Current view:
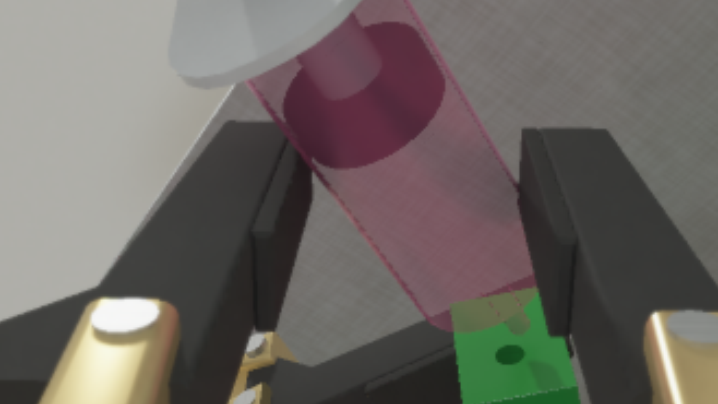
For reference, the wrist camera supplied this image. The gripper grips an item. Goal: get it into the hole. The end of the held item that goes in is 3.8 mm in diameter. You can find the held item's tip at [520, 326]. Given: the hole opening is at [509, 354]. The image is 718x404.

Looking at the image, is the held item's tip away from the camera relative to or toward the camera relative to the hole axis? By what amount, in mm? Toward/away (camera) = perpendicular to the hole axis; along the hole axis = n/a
Away, 2.7 mm
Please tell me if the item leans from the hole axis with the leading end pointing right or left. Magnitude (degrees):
Right, 16°
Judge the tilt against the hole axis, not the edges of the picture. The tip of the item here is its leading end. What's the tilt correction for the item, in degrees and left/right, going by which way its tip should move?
16° left
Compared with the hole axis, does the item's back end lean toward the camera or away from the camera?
Toward
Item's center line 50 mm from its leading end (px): [352, 77]
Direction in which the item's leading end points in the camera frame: [0.44, 0.70, 0.57]
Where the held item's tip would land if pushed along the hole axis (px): [523, 339]
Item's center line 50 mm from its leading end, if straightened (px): [457, 4]
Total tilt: 19°
